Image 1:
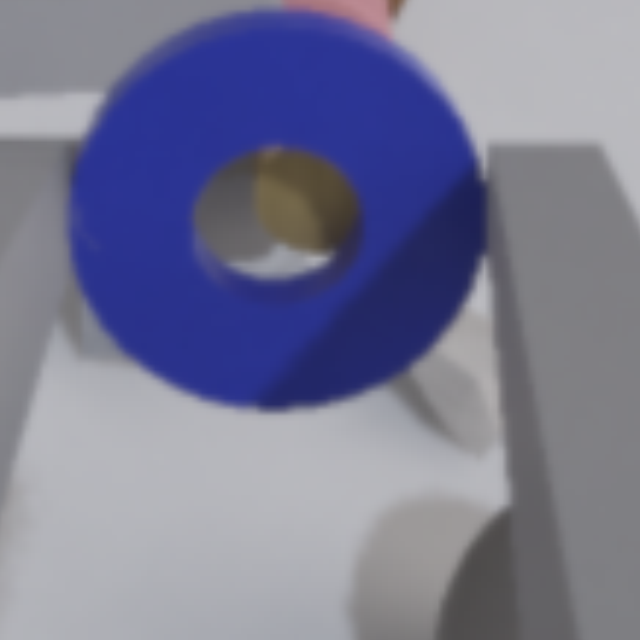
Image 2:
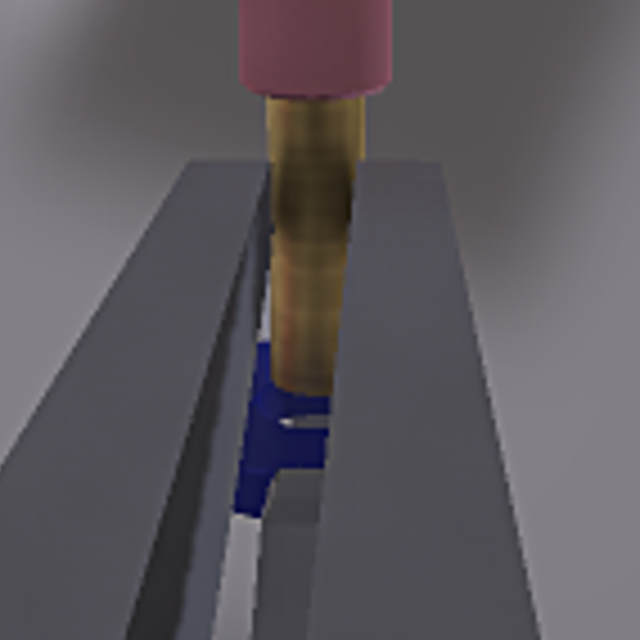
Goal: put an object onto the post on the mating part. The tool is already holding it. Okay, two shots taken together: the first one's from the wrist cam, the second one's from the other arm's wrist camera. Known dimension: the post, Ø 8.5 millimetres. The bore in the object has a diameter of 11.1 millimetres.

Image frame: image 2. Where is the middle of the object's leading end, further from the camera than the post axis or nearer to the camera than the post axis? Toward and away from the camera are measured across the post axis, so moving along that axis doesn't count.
nearer

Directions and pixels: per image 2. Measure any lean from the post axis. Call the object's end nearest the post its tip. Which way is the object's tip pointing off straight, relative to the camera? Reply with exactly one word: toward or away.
toward

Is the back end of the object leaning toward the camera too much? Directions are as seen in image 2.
No
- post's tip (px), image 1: (318,197)
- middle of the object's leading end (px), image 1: (274,200)
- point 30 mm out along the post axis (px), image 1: (327,409)
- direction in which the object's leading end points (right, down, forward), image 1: [0.03, -0.36, 0.93]
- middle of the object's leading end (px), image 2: (317,398)
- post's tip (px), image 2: (318,376)
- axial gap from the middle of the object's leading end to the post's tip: 0.9 mm
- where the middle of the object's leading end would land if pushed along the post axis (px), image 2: (317,389)
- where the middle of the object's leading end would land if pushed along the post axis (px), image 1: (274,196)

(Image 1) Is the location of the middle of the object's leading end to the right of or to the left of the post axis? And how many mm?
2.9 mm left

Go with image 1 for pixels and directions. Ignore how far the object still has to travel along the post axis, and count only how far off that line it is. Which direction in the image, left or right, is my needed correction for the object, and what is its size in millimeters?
Right, 2.9 mm
